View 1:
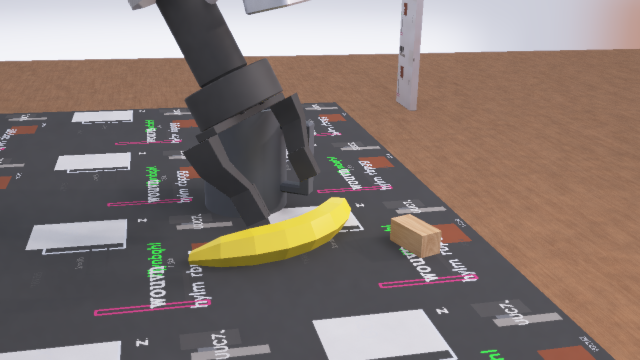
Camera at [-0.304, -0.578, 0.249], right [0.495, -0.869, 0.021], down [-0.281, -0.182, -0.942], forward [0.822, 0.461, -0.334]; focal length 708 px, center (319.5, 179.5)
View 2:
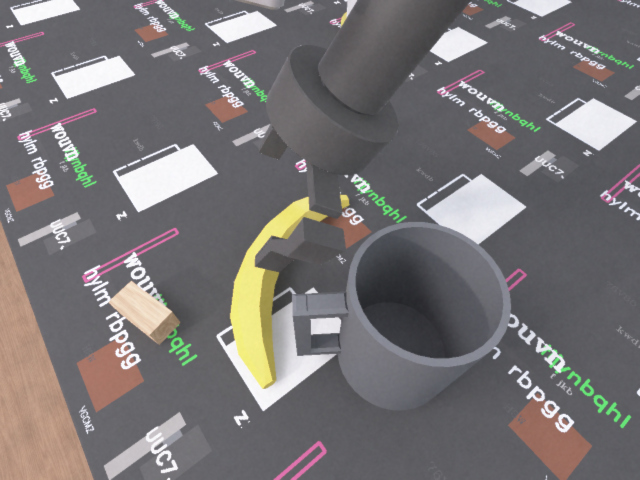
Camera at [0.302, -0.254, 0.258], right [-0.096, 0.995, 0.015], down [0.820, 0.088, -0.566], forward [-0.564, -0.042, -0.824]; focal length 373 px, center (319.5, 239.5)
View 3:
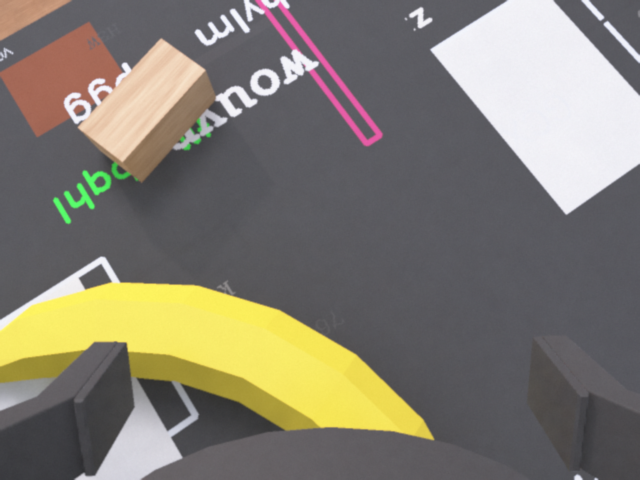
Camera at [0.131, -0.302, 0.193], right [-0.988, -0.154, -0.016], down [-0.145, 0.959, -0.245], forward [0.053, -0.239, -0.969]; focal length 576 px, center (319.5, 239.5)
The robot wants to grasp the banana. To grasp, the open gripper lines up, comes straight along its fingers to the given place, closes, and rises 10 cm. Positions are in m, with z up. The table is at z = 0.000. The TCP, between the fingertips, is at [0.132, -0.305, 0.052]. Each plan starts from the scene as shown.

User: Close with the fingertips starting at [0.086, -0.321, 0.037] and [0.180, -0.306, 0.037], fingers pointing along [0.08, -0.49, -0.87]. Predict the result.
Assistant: The fingers miss it, and close on air.

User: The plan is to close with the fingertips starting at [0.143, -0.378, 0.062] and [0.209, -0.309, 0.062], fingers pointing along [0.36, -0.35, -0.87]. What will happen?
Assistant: The fingers miss it, and close on air.

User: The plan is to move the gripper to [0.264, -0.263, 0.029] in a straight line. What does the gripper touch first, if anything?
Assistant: The mug

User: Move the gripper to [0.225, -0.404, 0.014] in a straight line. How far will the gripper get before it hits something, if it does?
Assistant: All the way
